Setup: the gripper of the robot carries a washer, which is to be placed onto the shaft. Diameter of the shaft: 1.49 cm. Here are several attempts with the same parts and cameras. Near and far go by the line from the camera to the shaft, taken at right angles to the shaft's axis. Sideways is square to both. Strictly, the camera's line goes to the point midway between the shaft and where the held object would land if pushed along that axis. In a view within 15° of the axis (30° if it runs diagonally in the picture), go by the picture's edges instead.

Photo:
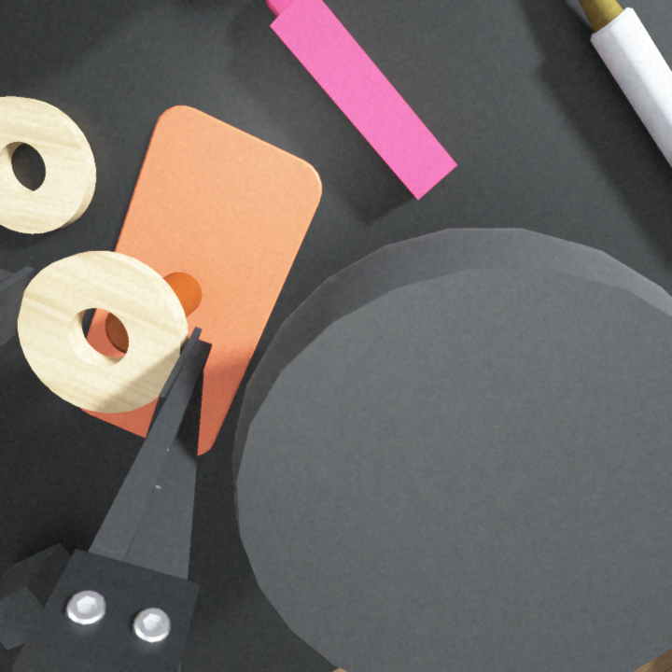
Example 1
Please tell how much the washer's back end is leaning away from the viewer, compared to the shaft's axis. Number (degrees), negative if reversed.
0
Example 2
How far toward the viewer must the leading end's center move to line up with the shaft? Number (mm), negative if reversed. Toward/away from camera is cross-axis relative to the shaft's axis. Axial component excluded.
2.7
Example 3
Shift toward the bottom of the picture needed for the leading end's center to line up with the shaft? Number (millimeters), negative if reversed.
3.3
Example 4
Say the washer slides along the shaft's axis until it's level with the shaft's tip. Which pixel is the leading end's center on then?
(113,327)
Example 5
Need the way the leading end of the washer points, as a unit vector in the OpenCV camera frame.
[0.07, -0.31, 0.95]

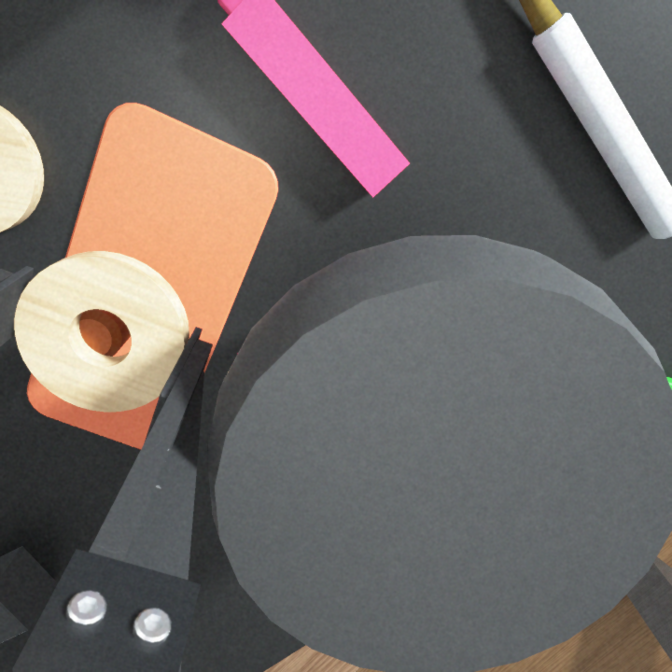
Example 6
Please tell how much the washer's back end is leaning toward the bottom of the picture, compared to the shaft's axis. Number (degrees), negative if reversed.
0
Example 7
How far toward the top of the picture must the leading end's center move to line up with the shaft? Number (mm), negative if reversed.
-2.7
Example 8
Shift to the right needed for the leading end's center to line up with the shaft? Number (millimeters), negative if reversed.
-5.3
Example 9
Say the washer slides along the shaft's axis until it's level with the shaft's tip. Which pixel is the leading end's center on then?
(109,328)
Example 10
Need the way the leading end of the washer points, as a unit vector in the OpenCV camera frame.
[-0.03, -0.35, 0.94]

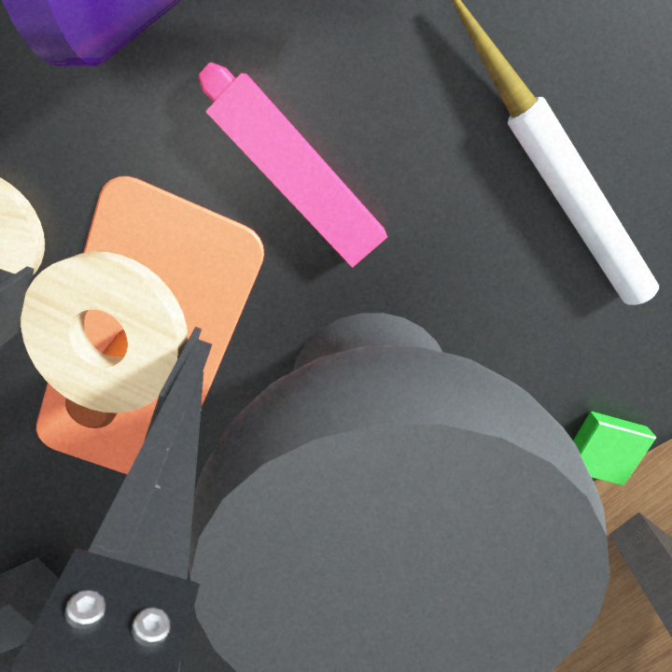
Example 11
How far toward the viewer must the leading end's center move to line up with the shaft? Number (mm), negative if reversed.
-30.1
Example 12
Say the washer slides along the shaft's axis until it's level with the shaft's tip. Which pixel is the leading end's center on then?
(117,323)
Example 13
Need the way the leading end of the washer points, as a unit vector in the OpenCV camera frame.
[0.14, -0.34, 0.93]

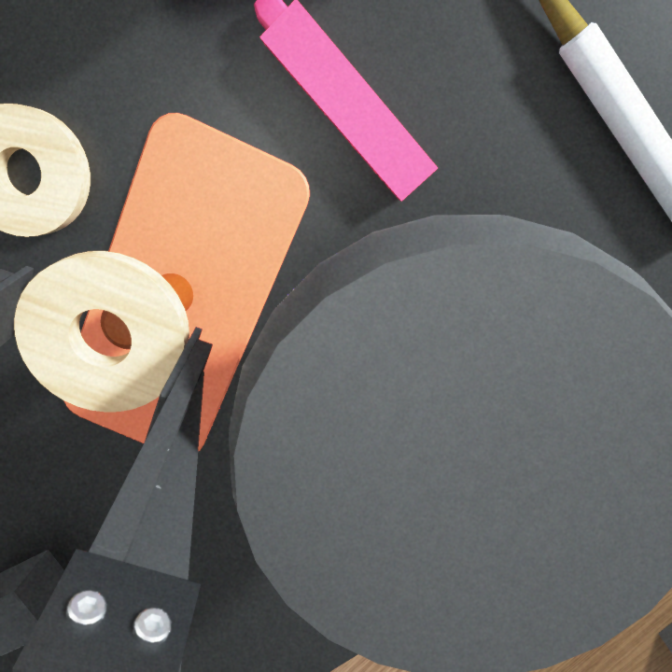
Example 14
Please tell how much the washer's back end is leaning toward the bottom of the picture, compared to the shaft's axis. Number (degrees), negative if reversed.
5
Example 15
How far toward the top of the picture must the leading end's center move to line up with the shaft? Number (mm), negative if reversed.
-0.7
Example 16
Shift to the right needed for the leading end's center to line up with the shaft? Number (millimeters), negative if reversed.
1.4
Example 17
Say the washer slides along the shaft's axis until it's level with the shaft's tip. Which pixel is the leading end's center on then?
(118,323)
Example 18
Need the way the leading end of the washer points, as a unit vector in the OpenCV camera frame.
[-0.03, -0.35, 0.94]

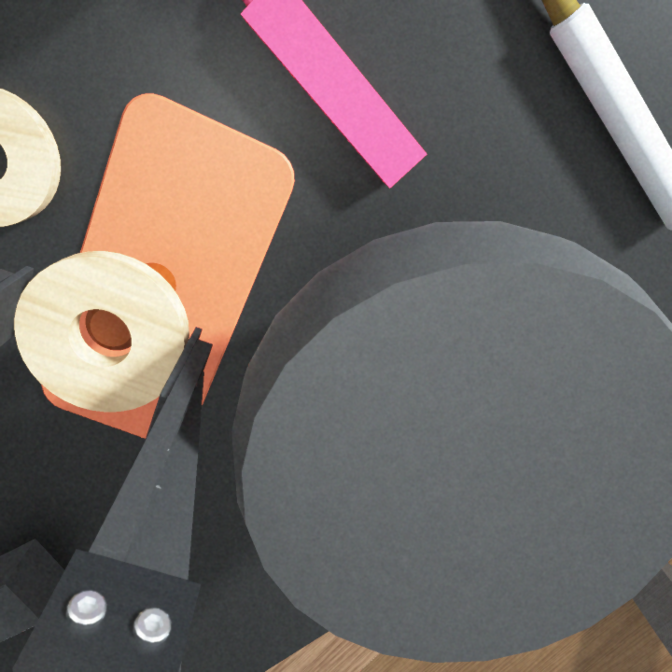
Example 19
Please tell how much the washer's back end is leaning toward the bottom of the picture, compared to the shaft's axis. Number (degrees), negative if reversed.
0
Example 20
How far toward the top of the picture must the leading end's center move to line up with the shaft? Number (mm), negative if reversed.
0.0
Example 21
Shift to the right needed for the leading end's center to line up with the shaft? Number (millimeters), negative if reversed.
0.0
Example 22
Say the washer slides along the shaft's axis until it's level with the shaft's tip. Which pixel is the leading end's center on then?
(111,327)
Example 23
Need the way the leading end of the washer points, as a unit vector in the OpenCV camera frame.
[-0.03, -0.35, 0.94]

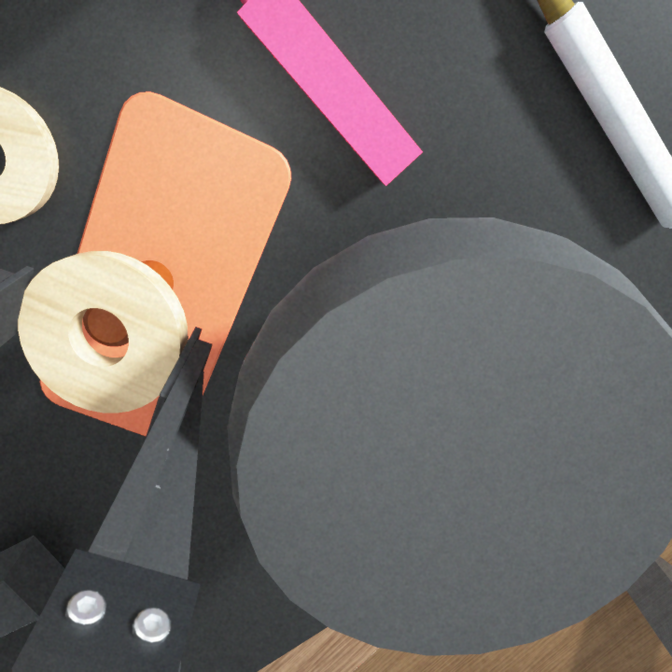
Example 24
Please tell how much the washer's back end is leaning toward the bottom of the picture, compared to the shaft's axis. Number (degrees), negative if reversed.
-3
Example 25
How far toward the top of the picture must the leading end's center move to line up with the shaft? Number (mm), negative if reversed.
0.7
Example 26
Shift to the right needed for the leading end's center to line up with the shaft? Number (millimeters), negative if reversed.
-1.4
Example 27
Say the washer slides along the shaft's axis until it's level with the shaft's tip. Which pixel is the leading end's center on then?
(114,326)
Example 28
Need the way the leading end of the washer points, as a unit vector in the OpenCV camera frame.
[0.08, -0.30, 0.95]

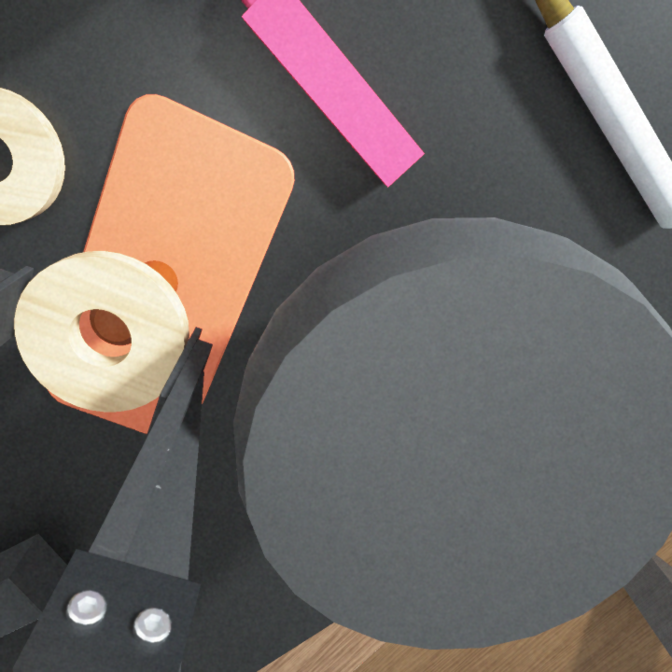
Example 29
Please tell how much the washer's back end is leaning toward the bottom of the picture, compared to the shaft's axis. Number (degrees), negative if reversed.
0
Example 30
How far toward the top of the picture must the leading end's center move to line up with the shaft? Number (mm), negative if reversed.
0.1
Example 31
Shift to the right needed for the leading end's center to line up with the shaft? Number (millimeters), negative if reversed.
-0.1
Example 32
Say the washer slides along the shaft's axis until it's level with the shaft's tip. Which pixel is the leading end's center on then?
(115,323)
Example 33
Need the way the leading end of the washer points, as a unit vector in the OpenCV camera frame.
[-0.03, -0.35, 0.94]
